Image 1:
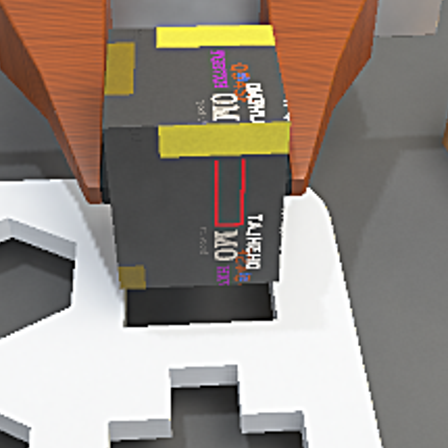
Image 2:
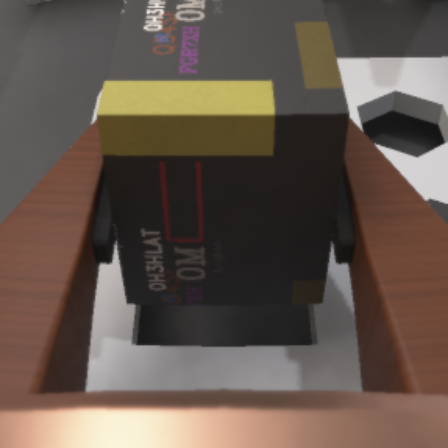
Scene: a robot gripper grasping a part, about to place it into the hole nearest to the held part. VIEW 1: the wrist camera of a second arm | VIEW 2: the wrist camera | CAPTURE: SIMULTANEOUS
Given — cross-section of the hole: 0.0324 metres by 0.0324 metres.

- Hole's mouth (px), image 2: [224, 275]
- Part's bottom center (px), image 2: [224, 234]
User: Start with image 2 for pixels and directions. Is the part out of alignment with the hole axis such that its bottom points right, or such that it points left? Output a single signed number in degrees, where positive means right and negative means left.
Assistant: 0
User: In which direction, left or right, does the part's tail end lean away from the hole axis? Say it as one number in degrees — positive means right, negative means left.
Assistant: 0
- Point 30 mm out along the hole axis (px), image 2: [224, 160]
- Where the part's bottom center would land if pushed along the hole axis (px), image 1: [197, 268]
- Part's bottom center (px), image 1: [196, 231]
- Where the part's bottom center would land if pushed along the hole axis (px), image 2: [224, 274]
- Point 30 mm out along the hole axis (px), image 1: [194, 163]
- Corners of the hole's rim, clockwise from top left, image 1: [126, 221], [263, 215], [277, 320], [123, 327]
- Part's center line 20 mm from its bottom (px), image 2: [223, 151]
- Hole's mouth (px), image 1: [197, 268]
